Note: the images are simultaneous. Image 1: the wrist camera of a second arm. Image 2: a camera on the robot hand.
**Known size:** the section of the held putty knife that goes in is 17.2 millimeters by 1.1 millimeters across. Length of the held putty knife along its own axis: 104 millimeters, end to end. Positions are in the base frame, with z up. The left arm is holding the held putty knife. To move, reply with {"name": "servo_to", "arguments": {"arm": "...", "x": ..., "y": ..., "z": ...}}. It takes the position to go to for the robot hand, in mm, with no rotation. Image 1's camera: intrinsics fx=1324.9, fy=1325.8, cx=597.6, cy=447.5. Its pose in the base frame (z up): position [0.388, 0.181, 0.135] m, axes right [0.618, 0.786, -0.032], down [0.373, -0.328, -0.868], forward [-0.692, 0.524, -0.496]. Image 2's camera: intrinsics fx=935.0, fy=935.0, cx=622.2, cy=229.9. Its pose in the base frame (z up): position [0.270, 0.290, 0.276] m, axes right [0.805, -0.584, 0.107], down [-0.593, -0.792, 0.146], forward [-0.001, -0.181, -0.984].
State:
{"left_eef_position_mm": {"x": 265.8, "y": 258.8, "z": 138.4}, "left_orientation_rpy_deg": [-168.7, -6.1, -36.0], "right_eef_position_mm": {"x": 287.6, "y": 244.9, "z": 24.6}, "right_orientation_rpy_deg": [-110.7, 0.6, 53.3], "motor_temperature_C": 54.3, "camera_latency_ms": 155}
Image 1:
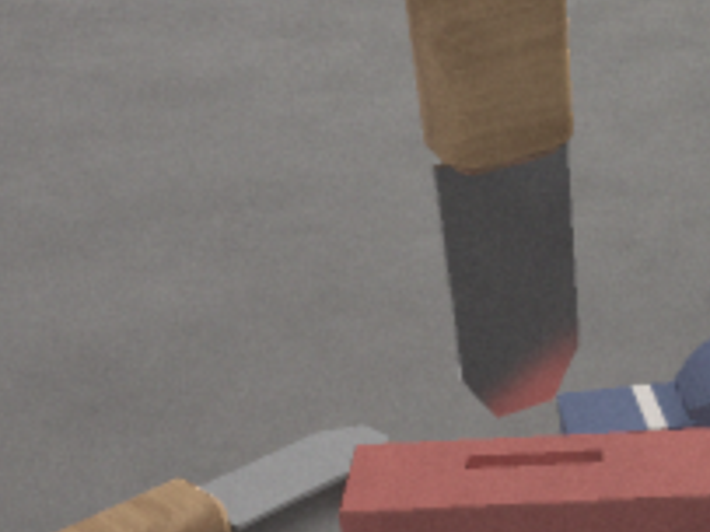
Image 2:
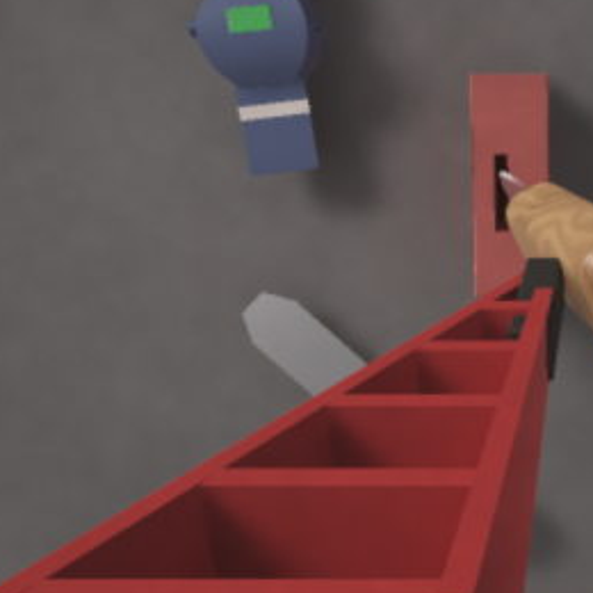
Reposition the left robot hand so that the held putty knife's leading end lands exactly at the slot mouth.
{"name": "servo_to", "arguments": {"arm": "left", "x": 264.2, "y": 261.0, "z": 128.6}}
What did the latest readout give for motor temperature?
54.3 C
